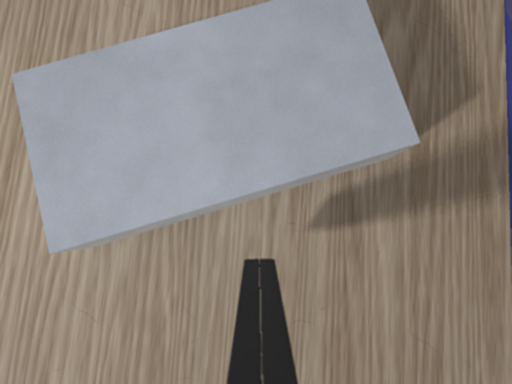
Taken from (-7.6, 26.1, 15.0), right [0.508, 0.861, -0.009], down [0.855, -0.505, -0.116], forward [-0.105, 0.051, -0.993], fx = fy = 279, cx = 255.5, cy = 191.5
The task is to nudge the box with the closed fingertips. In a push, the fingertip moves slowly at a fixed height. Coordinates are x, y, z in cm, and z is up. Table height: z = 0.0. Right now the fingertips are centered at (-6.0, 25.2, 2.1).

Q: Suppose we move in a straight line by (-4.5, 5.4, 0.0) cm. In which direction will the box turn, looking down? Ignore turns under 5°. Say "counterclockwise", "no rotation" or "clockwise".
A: counterclockwise

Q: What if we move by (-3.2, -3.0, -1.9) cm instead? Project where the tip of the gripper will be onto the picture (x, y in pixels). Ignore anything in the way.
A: (180, 237)

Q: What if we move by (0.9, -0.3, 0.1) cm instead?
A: (264, 287)
